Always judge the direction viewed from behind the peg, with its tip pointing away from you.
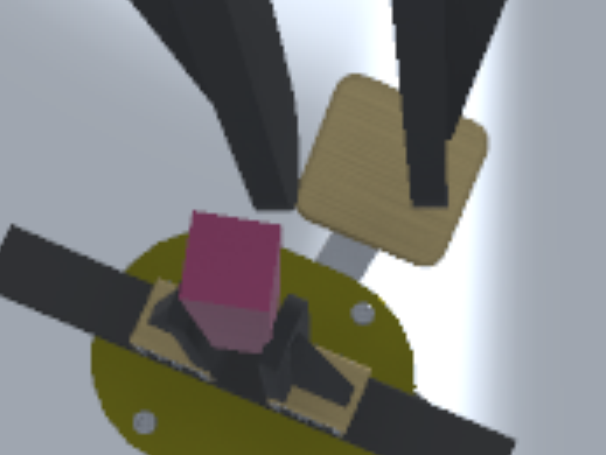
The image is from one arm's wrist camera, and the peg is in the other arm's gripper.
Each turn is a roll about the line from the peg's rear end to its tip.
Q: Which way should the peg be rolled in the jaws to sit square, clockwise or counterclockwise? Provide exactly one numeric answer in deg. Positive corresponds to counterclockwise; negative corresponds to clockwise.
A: 15

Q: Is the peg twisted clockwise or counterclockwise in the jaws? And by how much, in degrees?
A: Clockwise, 15 degrees

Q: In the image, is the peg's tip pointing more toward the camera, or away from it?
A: Toward
